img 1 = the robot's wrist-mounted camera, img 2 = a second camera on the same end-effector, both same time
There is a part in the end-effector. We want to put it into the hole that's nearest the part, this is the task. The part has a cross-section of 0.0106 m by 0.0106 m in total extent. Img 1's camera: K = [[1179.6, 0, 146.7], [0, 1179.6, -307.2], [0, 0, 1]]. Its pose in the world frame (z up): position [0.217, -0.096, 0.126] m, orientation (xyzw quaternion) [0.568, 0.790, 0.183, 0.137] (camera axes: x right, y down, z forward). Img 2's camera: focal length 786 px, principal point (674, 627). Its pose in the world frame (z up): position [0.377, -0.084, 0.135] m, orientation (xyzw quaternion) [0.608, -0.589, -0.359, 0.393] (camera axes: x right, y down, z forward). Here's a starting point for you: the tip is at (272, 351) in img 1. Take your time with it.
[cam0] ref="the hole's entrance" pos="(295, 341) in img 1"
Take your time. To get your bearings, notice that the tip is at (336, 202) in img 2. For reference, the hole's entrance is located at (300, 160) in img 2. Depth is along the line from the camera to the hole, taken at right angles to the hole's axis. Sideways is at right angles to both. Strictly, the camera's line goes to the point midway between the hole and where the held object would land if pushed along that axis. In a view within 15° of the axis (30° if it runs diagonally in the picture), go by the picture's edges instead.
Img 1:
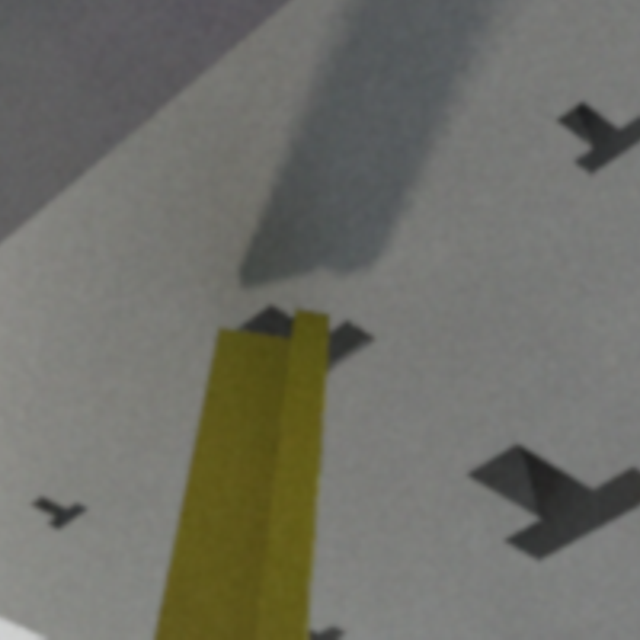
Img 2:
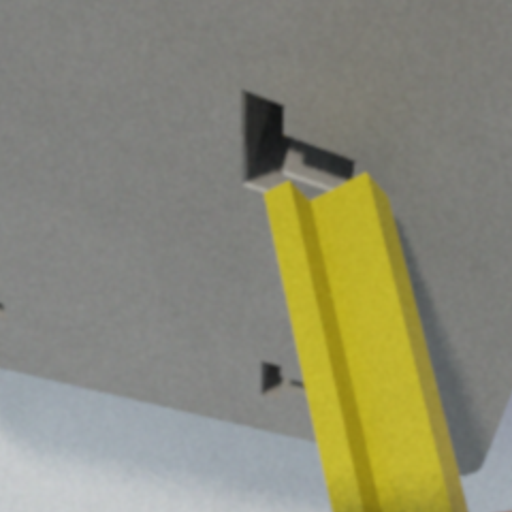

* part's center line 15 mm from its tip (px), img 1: (255, 478)
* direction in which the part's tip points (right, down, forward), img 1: [0.20, -0.17, 0.96]
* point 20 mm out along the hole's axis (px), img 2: (264, 288)
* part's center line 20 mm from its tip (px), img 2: (373, 354)
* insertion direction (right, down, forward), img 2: [-0.03, -0.90, 0.43]
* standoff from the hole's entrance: 3 mm
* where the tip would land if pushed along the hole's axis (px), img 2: (341, 182)
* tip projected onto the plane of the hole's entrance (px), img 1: (269, 318)
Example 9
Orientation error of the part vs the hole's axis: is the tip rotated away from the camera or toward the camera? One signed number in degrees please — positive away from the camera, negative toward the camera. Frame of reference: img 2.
-2
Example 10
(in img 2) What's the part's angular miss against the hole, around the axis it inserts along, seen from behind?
42 degrees counterclockwise
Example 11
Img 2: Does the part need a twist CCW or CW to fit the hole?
It needs a 42° twist CW.
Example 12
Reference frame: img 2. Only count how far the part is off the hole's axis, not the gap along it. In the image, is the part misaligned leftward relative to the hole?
No
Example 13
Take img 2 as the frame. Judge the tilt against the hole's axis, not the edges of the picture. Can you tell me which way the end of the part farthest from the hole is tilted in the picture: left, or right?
Right
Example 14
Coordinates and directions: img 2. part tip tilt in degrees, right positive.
-20
